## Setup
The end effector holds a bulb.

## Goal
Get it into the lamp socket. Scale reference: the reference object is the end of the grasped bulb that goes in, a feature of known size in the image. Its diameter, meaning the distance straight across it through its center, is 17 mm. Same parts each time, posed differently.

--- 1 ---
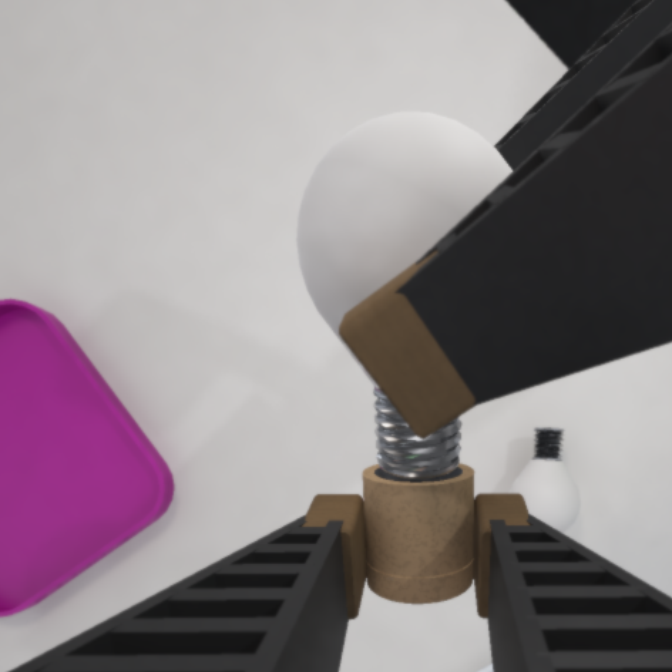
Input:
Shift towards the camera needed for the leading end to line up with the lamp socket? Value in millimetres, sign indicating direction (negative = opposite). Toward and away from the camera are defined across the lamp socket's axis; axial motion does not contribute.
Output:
-0.4
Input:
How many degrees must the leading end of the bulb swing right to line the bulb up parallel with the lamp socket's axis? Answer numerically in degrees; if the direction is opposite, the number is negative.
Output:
0

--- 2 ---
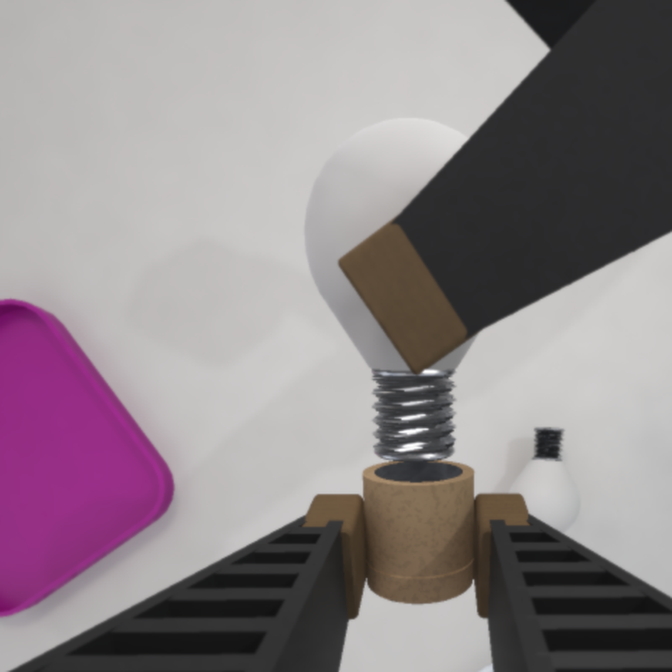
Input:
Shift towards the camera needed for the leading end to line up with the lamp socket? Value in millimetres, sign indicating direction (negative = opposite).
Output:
1.6
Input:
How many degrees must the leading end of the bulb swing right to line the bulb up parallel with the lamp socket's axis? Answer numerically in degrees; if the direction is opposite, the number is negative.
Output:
0

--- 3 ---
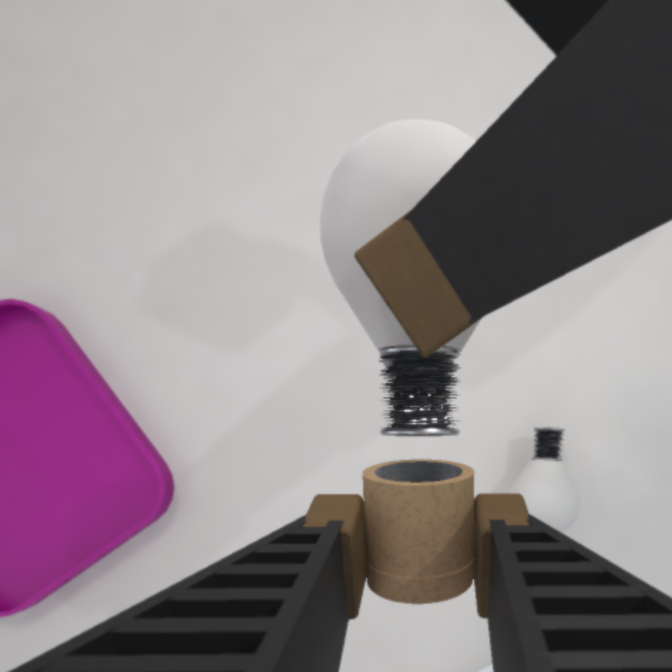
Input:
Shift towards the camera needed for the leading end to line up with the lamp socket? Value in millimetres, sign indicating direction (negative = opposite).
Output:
4.4
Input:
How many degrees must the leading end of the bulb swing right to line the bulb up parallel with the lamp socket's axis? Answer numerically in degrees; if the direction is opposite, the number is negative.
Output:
0

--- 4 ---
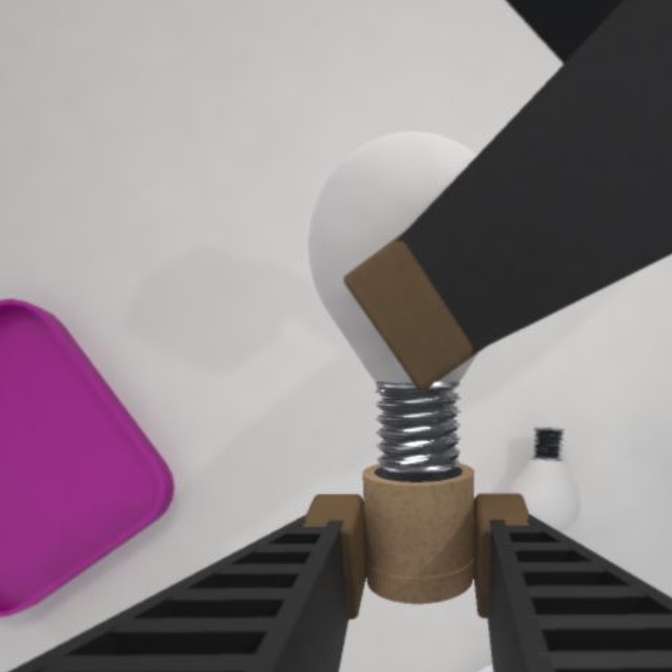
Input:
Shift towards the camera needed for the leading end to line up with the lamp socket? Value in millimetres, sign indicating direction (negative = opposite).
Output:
0.0
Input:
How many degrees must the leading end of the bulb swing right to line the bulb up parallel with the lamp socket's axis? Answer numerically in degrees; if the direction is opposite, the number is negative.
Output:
0

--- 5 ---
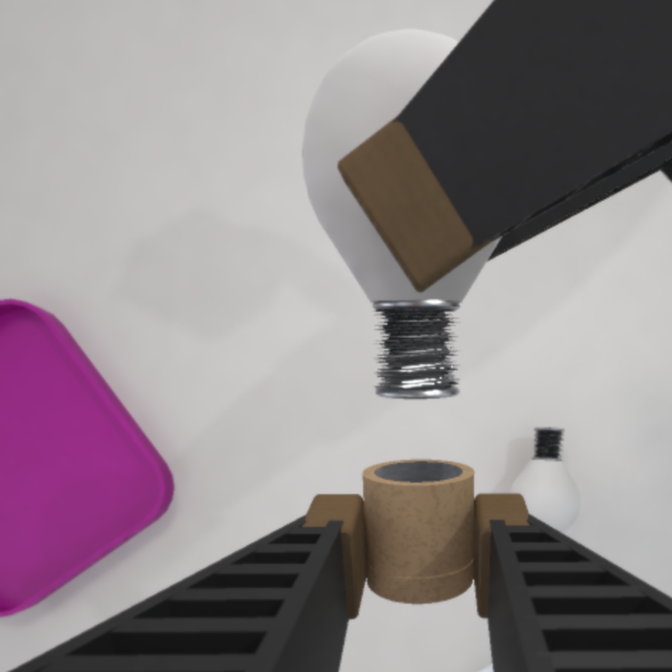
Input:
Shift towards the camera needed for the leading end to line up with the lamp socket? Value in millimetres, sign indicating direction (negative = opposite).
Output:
0.0
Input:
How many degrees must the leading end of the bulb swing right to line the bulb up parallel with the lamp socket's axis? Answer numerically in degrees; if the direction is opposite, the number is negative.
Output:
0

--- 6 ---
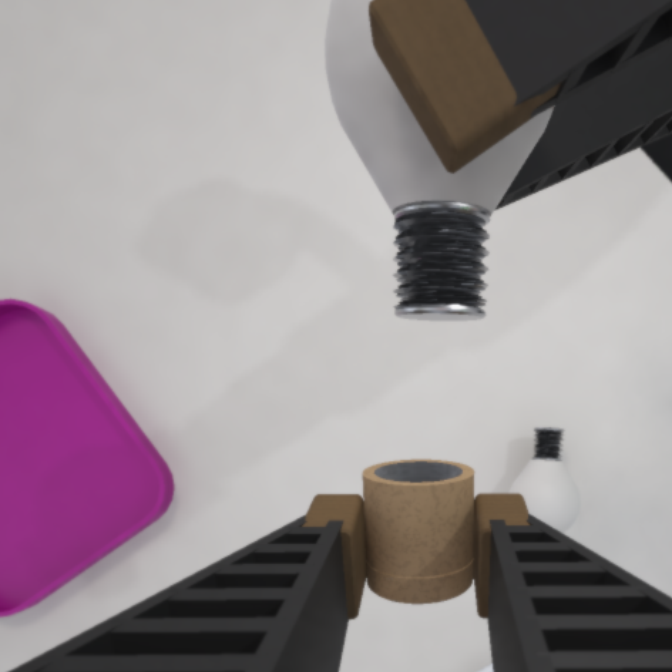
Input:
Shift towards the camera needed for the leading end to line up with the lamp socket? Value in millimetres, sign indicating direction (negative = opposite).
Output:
-5.5
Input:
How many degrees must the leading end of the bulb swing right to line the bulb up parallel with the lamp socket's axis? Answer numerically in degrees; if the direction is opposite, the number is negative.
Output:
1
